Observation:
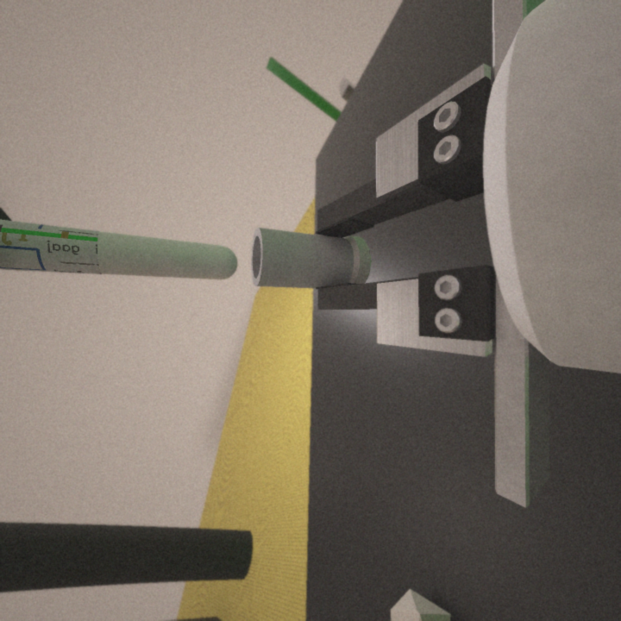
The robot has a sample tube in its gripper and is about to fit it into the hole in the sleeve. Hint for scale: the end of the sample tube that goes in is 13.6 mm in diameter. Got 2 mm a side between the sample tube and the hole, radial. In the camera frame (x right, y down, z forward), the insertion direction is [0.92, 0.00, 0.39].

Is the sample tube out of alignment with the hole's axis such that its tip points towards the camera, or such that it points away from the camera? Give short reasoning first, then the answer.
If it were straight, the sample tube would be seen about 83° from end-on
It's seen about 75° from end-on
Its tail end leans 83 - 75 = 8° towards the camera, so its tip points away from the camera
=> away

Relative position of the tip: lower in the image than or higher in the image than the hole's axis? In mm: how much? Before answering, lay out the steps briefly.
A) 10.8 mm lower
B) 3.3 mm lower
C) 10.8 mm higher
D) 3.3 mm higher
Tip at (236, 264), hole at (256, 257)
Gap along the axis ≈ 7.6 mm
Pushed straight in, it lands at (255, 265)
Its miss has a component of 7.9 px down in the image
Scale that way ≈ 2.42 px/mm
Offset = 7.9 / 2.42 = 3.3 mm
=> B

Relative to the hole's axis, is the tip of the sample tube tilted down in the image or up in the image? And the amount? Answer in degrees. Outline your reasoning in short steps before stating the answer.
Tip at (236, 264)
50 mm back along its center line: (74, 250)
If it were straight, that would be at (82, 253)
The difference has a component of 2.5 px up in the image
At about 3.19 px/mm, that's 2.5 / 3.19 = 0.8 mm
Its tail end leans asin(0.8 / 50) = 1° that way, so its tip points down in the image
=> down, 1°
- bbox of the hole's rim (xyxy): [252, 235, 260, 278]
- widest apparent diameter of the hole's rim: 43 px
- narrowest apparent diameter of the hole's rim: 8 px
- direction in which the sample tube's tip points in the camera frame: [0.85, -0.01, 0.52]
